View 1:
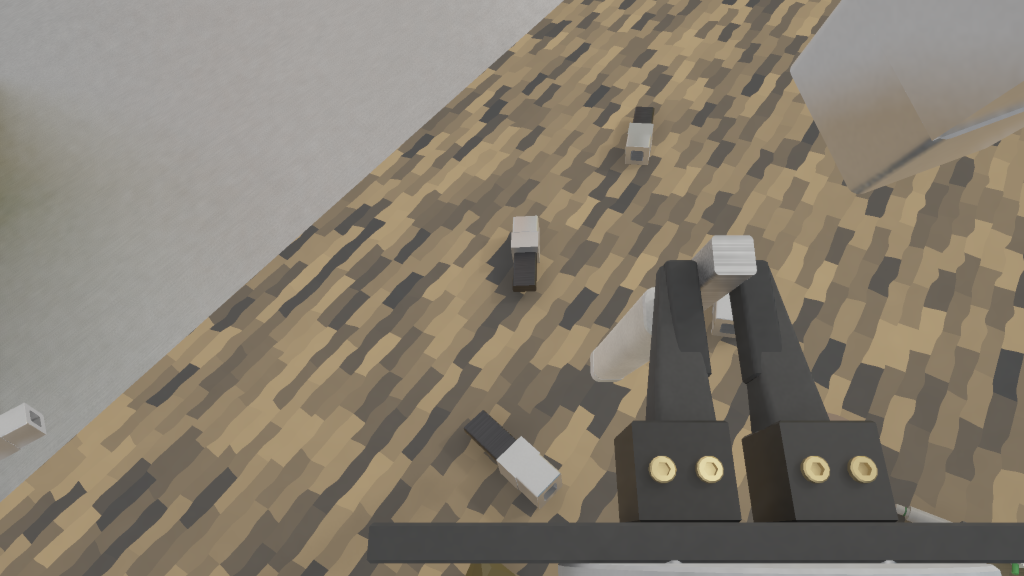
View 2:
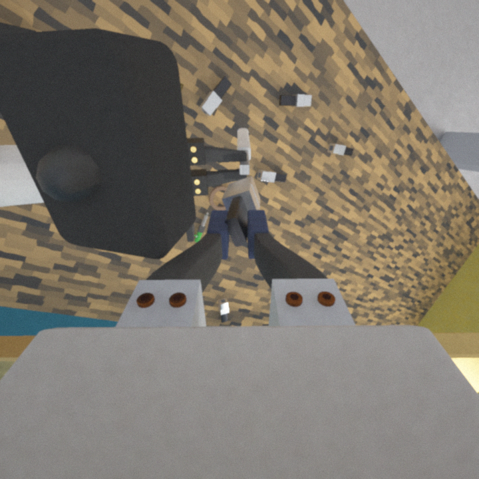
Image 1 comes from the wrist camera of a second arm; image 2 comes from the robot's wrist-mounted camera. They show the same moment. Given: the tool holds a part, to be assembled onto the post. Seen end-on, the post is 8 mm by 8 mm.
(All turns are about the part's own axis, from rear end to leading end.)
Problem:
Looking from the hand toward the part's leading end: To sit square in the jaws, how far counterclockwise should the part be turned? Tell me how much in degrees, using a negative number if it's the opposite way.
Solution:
-19.8
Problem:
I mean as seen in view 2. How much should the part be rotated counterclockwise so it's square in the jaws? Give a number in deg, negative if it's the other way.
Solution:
-19.8
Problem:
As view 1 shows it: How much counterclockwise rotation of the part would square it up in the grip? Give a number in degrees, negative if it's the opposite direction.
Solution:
-19.8
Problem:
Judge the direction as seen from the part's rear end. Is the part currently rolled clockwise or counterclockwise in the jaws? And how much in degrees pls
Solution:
Counterclockwise, 19.8°
